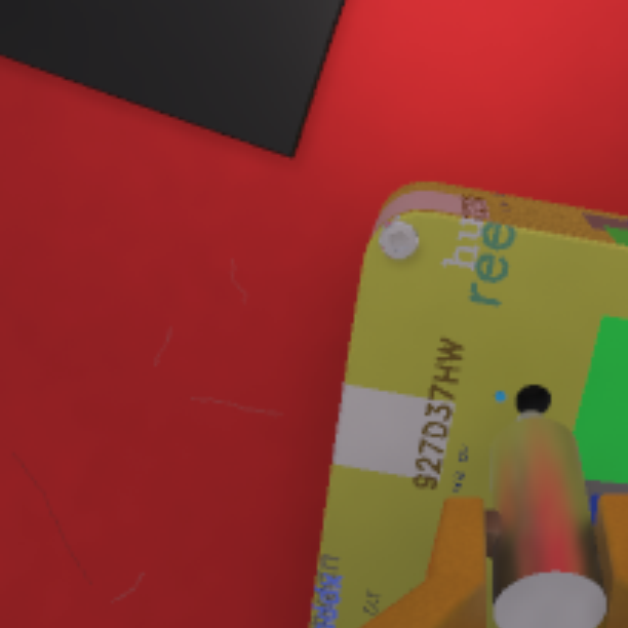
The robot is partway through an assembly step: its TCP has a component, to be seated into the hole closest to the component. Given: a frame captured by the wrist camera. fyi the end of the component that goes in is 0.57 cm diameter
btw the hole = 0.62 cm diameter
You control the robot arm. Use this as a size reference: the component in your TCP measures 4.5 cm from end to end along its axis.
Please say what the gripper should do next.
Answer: Swing the component's rear end 4° right and 7° to the near side, pivoting on its leading end. Shift the component 1.3 mm right and 1.2 mm to the near side. Then guide it straight in.
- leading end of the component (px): [530, 423]
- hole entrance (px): [533, 400]
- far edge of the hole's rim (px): [536, 415]
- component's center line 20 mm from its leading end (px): [538, 494]
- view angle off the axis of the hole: 26°
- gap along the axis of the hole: 6.2 mm
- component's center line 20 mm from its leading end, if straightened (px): [543, 480]
